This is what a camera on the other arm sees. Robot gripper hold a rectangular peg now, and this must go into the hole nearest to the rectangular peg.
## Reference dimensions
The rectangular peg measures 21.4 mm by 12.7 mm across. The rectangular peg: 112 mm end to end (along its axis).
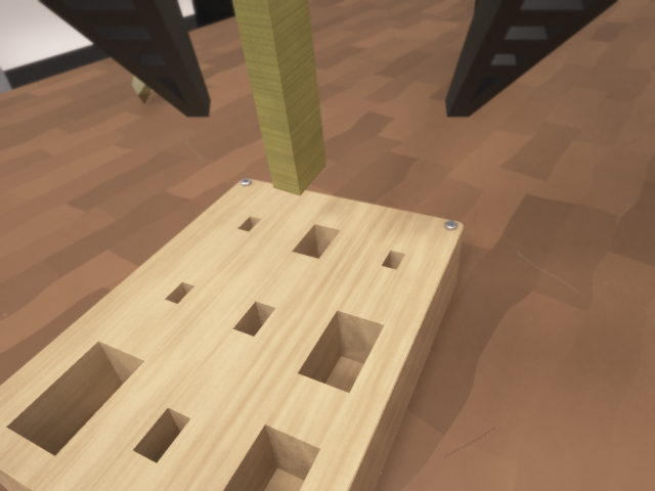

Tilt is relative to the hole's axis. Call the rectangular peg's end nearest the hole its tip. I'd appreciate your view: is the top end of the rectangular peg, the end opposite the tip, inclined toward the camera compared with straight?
Yes
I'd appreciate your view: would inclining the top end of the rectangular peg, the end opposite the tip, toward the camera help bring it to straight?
No
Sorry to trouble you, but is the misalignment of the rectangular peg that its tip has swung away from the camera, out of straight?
Yes
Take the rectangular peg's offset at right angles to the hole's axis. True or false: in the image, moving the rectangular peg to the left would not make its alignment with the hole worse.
False
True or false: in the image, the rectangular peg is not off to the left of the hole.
False
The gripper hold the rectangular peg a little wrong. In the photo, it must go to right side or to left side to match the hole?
Right side
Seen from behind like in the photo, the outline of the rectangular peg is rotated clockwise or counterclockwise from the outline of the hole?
clockwise
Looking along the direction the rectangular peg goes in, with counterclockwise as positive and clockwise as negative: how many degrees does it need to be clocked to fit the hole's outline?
3°
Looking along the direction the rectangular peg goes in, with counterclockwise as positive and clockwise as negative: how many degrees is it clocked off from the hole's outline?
-3°
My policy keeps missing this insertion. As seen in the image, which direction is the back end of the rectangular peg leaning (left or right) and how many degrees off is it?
Left, 2 degrees
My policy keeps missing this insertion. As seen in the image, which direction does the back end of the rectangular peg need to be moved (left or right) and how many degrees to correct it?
Right, 2 degrees
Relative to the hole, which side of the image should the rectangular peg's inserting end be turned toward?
Left
